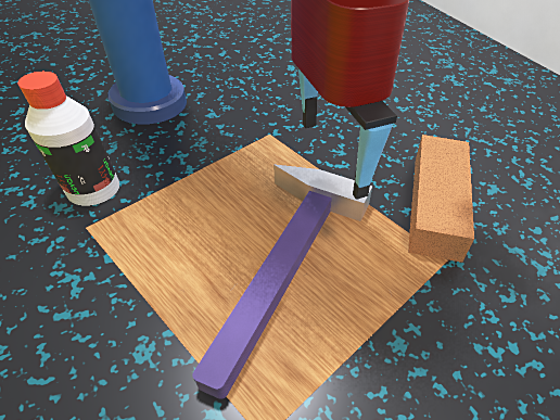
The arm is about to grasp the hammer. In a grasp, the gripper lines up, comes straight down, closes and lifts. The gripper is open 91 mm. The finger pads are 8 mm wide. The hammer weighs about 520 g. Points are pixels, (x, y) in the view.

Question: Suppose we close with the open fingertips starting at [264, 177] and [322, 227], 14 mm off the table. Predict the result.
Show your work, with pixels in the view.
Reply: Way in: clear.
The fingers overlap it by 6 mm from their tips.
Width at the pads: 24 mm
Once gripped, the pads press on it head-on.
Weight: about 520 g
Center of mass: [323, 200], 27 mm horizontally from the middle of where it's gripped
The pads can hold that.
Answer: It's held firmly, and lifts cleanly.
